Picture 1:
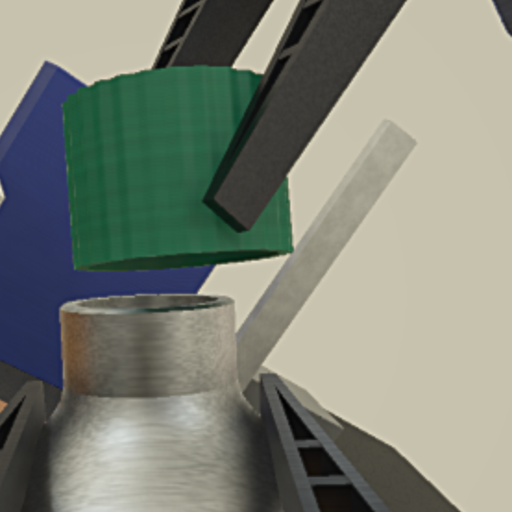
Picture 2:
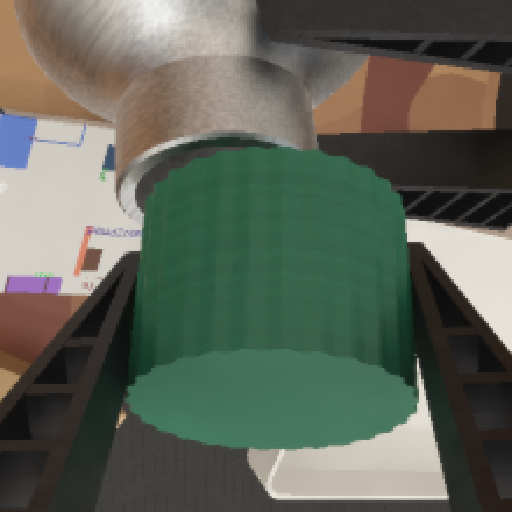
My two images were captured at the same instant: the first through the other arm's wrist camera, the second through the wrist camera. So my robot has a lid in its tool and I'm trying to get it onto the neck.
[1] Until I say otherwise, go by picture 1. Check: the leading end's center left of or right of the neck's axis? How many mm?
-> right, 6.6 mm
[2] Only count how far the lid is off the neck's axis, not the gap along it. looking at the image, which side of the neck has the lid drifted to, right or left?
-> right
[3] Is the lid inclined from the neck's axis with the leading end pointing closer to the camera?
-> yes
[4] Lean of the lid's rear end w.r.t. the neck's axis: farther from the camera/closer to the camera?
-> farther
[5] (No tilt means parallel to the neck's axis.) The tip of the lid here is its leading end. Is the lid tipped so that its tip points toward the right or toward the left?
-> Its tip points toward the right.
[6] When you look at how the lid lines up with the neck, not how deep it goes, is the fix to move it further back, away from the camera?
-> Yes
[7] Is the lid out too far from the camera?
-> No
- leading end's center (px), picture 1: (183, 261)
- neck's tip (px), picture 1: (147, 300)
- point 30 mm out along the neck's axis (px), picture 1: (140, 134)
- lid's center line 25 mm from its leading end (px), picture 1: (172, 119)
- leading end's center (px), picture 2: (274, 219)
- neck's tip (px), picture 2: (219, 193)
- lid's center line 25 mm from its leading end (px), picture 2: (272, 382)
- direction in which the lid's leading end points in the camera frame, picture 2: [0.02, -0.83, 0.56]
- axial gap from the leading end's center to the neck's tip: 7.1 mm
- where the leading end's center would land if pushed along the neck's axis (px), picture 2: (269, 179)
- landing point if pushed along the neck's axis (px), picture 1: (184, 301)
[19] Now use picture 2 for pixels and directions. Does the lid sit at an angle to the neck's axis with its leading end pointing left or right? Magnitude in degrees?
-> right, 6°
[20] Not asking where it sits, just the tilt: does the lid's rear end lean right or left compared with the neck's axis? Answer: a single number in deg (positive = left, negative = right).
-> 6
